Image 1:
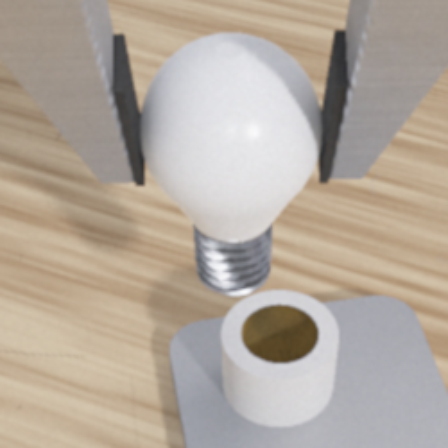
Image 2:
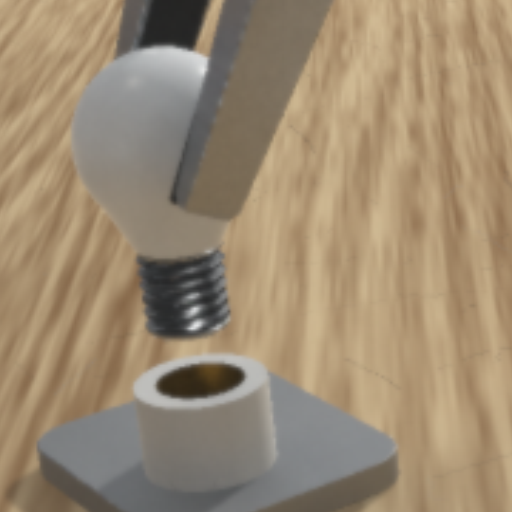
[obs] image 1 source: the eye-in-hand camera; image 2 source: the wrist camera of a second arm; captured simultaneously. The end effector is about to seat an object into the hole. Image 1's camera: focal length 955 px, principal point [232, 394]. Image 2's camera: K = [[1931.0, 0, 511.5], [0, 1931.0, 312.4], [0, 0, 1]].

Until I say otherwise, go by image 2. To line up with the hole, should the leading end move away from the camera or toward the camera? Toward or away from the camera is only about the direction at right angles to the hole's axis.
away
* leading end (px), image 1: [233, 270]
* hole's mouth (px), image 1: [279, 333]
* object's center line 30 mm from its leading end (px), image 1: [230, 109]
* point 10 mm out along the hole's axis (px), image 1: [281, 291]
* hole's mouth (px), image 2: [200, 380]
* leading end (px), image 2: [188, 325]
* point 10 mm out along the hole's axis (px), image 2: [192, 316]
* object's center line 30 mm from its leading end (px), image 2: [161, 115]
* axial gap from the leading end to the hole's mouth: 11.8 mm
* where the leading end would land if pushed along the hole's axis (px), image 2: [199, 403]
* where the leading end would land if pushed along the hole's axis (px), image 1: [234, 320]
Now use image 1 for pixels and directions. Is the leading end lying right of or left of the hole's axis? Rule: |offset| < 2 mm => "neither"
left
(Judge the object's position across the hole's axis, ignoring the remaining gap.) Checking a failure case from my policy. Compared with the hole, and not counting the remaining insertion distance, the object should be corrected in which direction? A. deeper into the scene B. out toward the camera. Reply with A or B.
B
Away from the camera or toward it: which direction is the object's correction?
Toward the camera.
